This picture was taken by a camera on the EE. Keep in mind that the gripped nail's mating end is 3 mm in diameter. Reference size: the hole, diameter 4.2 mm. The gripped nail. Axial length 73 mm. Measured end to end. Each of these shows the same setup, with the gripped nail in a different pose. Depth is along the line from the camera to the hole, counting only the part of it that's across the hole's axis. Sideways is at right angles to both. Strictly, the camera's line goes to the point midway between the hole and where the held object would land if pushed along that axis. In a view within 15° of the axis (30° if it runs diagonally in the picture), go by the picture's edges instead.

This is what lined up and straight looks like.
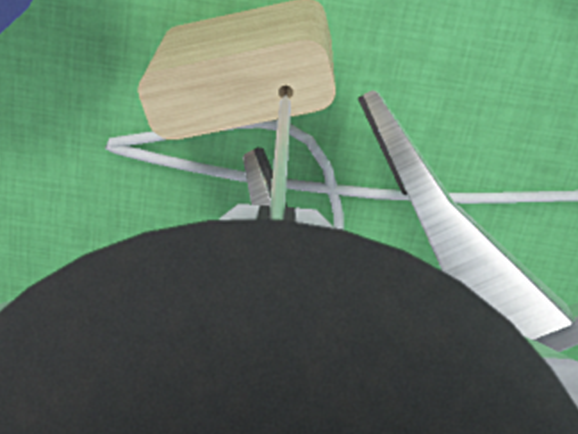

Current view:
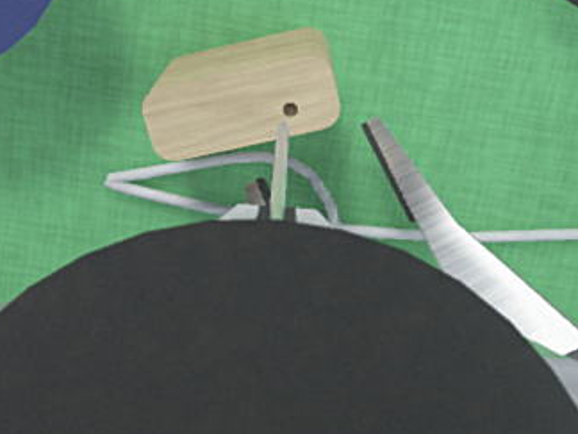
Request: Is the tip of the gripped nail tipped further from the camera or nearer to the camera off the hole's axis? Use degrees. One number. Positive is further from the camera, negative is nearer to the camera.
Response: 0
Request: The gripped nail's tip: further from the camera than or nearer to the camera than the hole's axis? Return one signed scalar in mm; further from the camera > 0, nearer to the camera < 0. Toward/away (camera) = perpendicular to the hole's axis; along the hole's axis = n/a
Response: 3.3
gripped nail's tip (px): (283, 121)

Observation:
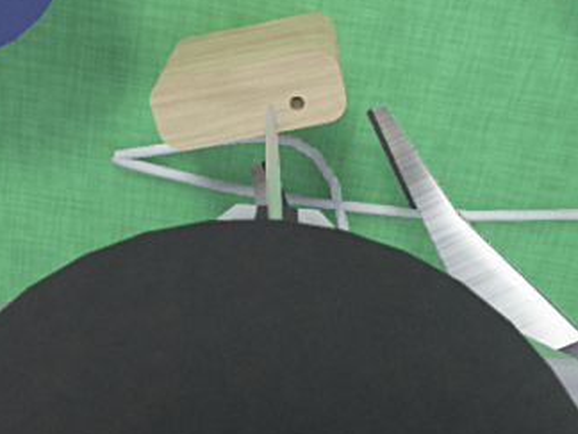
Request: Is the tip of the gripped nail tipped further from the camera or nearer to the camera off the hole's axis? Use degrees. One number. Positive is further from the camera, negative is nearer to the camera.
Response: 1
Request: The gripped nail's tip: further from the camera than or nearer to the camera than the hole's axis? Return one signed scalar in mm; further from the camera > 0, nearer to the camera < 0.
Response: -0.2
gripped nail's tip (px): (270, 103)

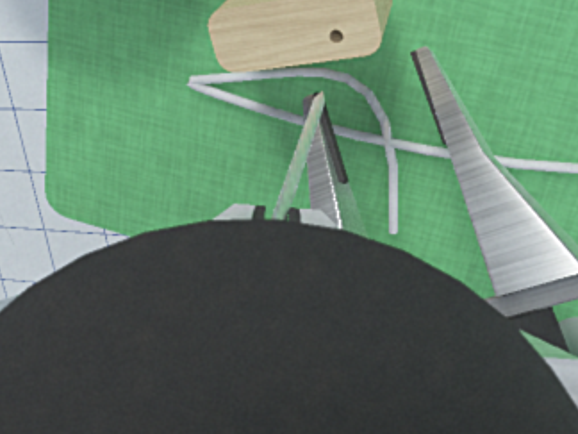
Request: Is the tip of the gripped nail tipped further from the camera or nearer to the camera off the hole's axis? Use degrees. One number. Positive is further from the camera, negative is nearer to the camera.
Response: -1
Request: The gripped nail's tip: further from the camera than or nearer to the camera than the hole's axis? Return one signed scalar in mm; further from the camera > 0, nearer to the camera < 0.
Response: 5.1
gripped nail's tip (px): (322, 92)

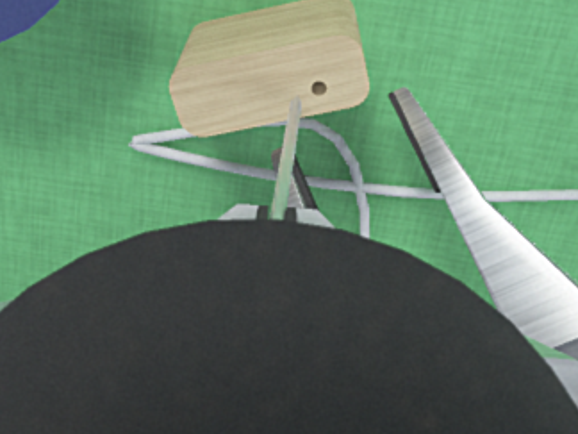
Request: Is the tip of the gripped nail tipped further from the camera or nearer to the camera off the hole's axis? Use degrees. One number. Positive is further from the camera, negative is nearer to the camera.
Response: 0
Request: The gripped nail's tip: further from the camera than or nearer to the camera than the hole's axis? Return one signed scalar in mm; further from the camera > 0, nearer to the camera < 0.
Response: 2.1
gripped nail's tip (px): (297, 95)

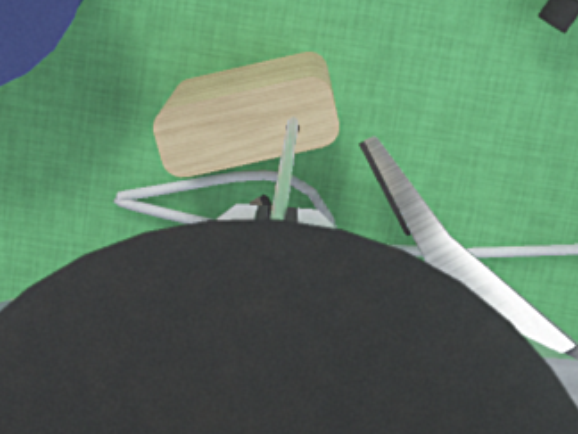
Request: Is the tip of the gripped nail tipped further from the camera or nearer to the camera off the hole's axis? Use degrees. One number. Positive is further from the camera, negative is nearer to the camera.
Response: -4
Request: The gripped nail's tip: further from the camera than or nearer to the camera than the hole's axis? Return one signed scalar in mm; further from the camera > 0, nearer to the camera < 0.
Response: -6.7
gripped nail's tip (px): (293, 116)

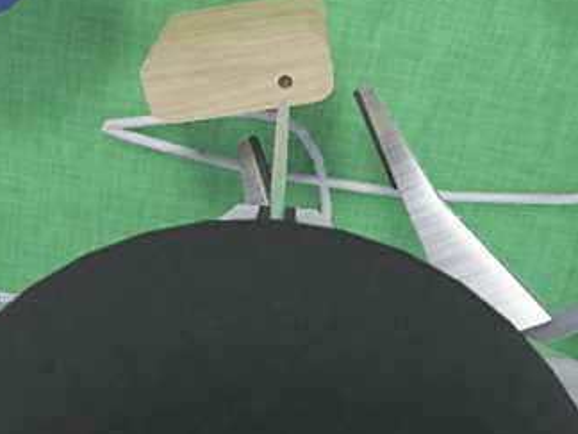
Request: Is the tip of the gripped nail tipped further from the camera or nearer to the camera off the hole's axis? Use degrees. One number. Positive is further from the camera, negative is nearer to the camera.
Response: 1
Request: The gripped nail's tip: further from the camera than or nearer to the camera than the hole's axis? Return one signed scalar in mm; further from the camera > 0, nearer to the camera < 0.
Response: 1.7
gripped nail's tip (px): (283, 99)
